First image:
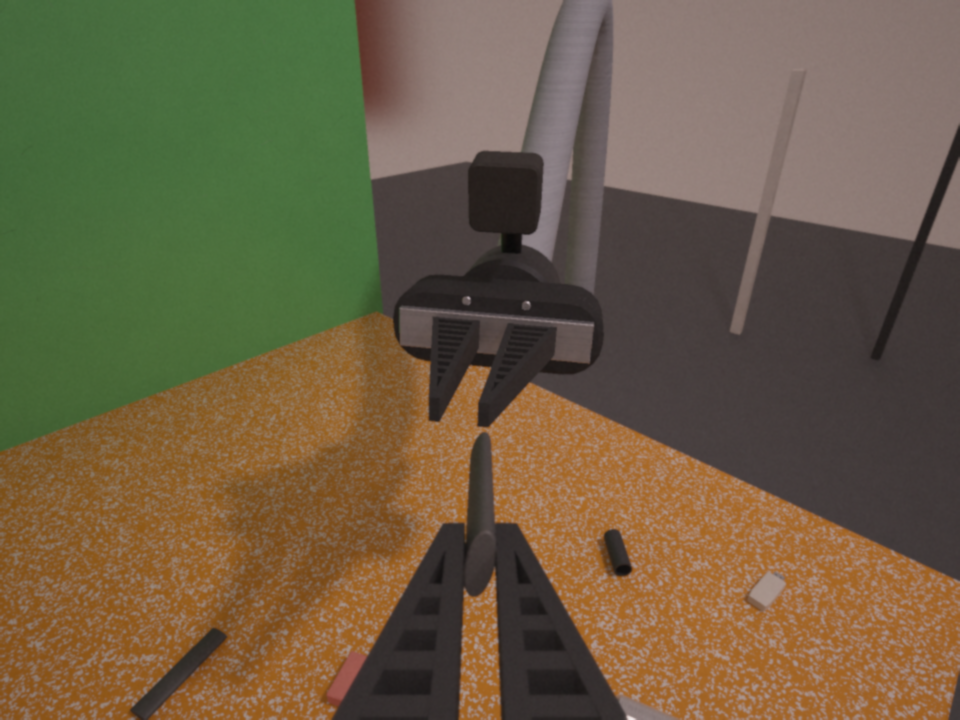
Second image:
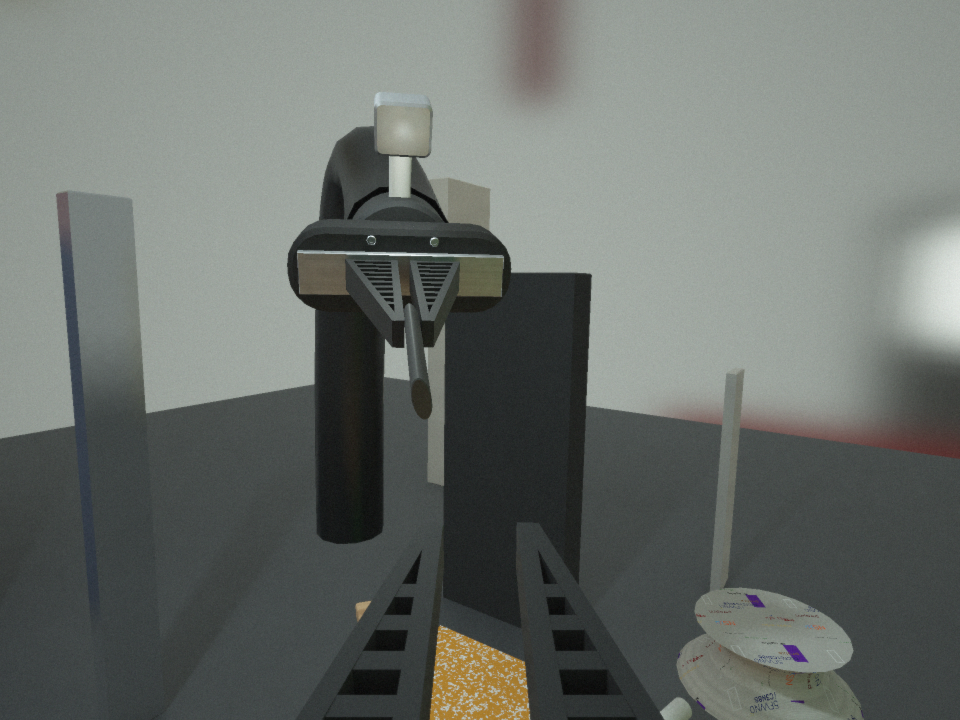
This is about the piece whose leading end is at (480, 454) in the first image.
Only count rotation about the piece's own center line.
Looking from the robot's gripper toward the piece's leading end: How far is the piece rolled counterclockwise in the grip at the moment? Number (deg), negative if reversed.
-11

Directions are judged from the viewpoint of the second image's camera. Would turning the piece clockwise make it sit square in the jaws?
Yes
